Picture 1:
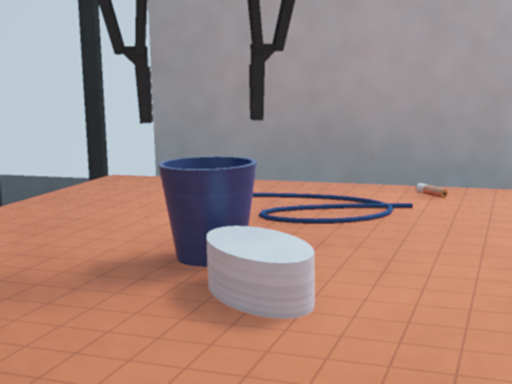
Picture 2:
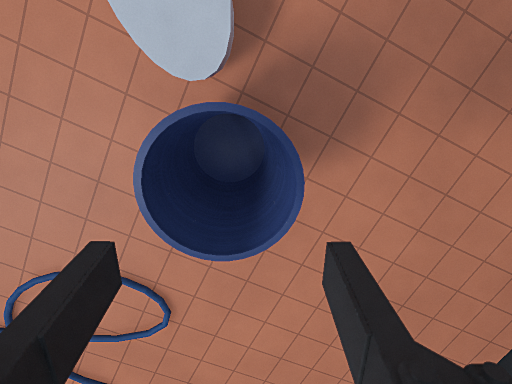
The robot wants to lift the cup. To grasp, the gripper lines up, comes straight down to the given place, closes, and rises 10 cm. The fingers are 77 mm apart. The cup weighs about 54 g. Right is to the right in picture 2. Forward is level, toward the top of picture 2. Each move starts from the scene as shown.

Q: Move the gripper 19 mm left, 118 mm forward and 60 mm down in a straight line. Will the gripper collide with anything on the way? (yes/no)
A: no

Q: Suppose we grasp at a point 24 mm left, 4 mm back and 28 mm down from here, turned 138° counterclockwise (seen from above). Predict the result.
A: The fingers miss it, and close on air.
